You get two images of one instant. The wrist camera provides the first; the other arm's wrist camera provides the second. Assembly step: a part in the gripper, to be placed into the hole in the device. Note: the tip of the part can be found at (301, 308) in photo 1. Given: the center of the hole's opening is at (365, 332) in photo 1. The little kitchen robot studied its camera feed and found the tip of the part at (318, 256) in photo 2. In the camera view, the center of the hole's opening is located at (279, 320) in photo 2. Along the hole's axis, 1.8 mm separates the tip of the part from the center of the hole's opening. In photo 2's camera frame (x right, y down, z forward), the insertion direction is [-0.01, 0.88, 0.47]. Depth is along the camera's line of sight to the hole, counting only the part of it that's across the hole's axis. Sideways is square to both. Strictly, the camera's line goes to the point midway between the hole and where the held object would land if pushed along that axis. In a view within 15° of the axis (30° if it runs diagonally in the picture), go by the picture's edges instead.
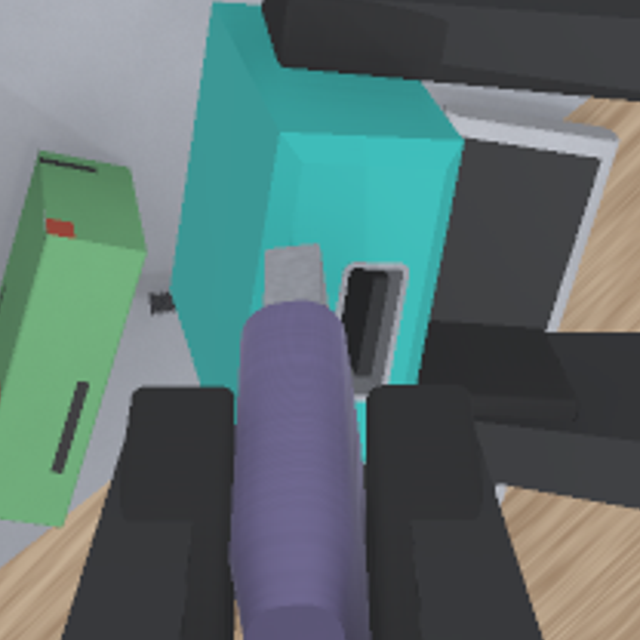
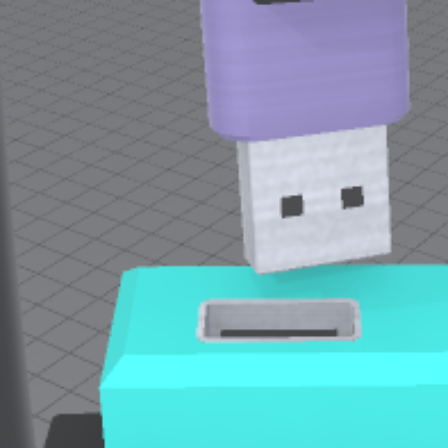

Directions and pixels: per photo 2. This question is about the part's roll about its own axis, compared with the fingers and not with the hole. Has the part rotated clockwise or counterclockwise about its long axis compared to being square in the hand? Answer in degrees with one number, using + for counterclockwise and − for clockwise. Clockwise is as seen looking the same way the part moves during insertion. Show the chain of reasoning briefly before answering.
Across its tip, its midline runs from (250, 267) to (383, 246)
Square in the fingers, that would run from (248, 264) to (386, 249)
So it's rolled about 7° counterclockwise
Answer: 7
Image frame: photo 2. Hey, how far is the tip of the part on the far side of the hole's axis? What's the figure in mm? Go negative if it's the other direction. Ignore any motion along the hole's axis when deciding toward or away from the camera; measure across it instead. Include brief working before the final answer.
Photo 2: tip at (318, 256), hole at (279, 320)
Photo 1: tip at (301, 308), hole at (365, 332)
Let g be the gap along the axis, d the offset away from photo 2's camera, and s the offset to the right in photo 2
s ≈ 3.3 mm
In photo 2 it looks 5.3 mm out along the axis: 0.81 g + 0.59 d - 0.01 s = 5.3
In photo 1 it looks -4.1 mm out along the axis: 0.57 g - 0.44 d - 0.69 s = -4.1
Solving: g = 1.8 mm, d = 6.5 mm
Answer: 6.5
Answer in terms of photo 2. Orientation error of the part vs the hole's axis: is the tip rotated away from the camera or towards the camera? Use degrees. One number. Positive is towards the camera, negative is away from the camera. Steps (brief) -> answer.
If it were straight, the part would be seen about 56° from end-on
It's seen about 69° from end-on
Its back end leans 69 - 56 = 13° away from the camera, so its tip points towards the camera
Answer: 13
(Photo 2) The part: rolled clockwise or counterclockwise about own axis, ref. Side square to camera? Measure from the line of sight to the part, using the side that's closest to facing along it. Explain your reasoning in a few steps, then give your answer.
Across its tip, its midline runs from (250, 267) to (383, 246)
Square to the camera, that would run from (248, 260) to (387, 253)
So it's rolled about 16° counterclockwise
Answer: Counterclockwise
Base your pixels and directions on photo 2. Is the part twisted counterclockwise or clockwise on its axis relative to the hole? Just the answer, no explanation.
Counterclockwise
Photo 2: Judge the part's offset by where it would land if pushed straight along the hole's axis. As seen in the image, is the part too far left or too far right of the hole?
Too far right
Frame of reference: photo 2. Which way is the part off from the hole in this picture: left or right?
right
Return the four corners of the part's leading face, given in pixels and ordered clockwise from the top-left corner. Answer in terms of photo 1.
(264, 247), (319, 241), (337, 366), (284, 372)
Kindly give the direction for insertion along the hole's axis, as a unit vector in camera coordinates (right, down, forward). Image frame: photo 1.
[-0.24, -0.33, 0.91]
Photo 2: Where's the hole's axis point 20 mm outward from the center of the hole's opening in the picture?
(276, 103)
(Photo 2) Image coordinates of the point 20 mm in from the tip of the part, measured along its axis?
(305, 28)
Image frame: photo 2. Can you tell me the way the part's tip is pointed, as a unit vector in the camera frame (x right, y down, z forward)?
[0.05, 0.96, 0.26]
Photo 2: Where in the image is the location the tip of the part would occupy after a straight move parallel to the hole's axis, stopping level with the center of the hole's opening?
(318, 274)
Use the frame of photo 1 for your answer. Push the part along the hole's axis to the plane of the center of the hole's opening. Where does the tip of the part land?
(296, 297)
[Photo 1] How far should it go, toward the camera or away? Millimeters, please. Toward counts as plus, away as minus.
-6.2 mm
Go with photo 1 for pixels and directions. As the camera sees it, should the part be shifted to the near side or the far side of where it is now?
the far side
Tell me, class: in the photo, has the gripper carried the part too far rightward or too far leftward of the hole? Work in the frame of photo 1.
It has carried it too far leftward.
